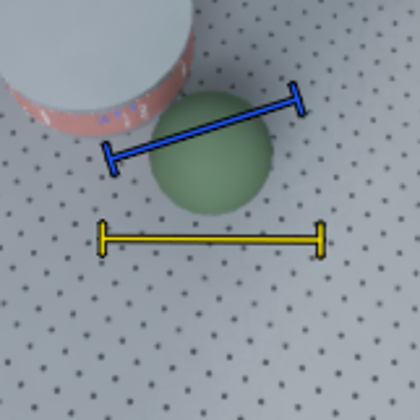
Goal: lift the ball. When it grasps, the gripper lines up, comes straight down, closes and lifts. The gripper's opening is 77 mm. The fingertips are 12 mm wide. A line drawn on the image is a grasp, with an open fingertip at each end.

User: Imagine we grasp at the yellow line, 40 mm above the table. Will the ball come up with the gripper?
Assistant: No
